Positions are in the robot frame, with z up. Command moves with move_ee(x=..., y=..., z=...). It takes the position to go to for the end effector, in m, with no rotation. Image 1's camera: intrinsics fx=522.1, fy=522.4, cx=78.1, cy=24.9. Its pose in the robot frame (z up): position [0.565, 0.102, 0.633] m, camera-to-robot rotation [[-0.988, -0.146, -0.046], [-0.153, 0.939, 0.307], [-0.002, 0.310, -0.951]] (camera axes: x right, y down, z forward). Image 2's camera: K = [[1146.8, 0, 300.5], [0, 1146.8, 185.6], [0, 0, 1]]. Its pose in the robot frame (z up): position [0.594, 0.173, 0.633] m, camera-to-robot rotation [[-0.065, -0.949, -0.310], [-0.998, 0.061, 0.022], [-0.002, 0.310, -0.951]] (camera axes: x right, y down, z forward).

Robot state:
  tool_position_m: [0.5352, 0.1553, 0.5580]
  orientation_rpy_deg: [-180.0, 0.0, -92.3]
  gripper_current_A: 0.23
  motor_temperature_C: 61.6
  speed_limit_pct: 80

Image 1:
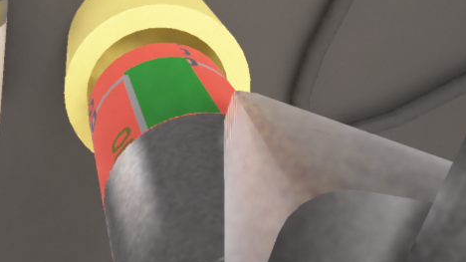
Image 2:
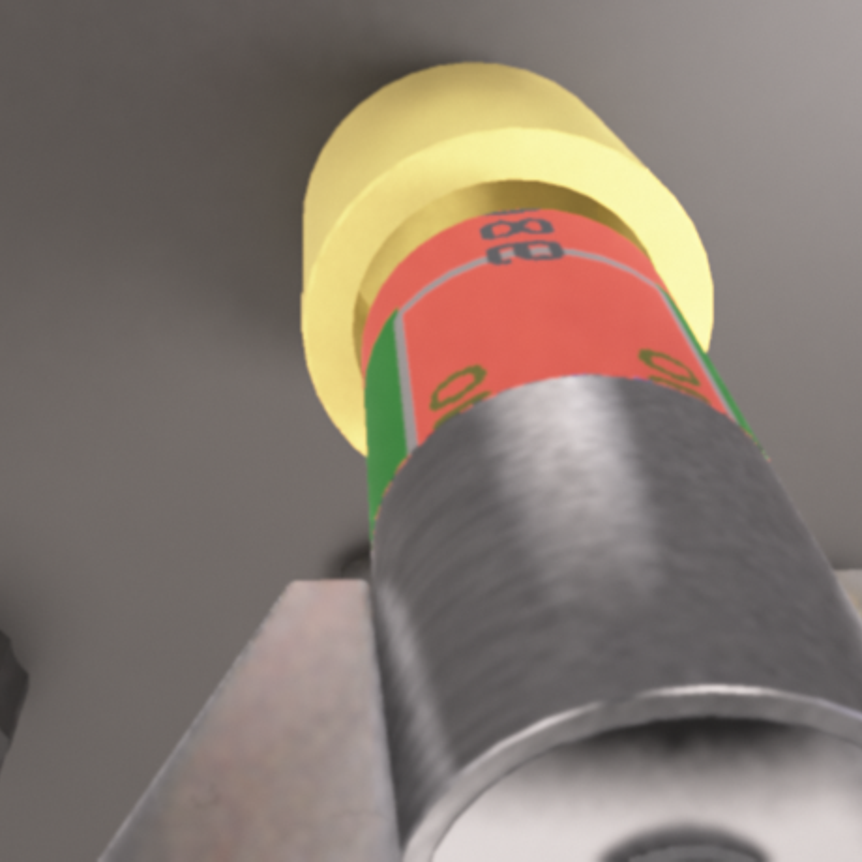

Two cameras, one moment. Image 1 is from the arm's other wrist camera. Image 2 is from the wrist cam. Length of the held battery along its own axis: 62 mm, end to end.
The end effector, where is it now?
[0.5352, 0.1553, 0.5580]
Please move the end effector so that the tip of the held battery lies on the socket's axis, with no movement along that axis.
move_ee(x=0.5345, y=0.1552, z=0.5580)
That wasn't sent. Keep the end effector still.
move_ee(x=0.5352, y=0.1553, z=0.5580)
